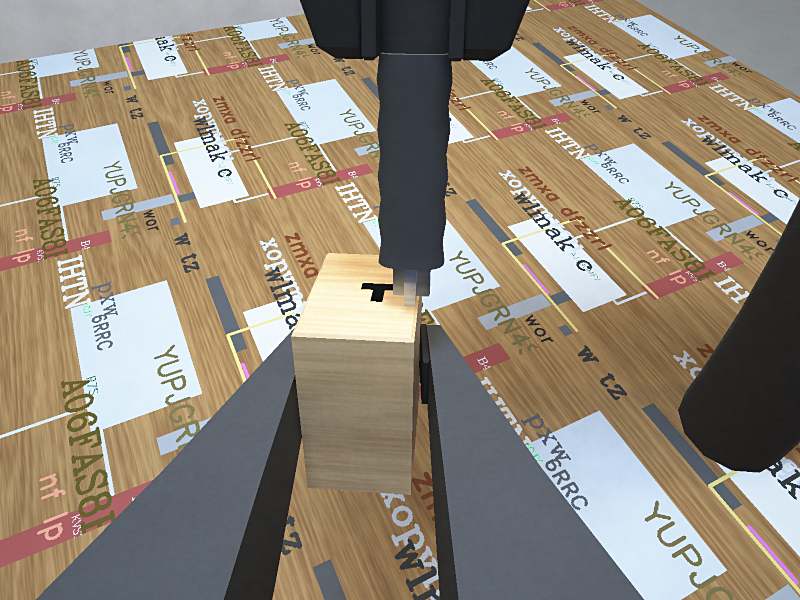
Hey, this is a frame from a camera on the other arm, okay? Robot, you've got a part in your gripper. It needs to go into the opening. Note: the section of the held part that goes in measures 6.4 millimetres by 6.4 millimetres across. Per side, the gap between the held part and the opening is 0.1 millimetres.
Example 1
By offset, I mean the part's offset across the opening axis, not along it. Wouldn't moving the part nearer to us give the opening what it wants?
No
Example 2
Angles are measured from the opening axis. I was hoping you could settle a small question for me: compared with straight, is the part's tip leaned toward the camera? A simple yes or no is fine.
Yes
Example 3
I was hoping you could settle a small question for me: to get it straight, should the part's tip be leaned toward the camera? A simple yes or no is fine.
No
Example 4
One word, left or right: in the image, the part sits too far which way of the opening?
right
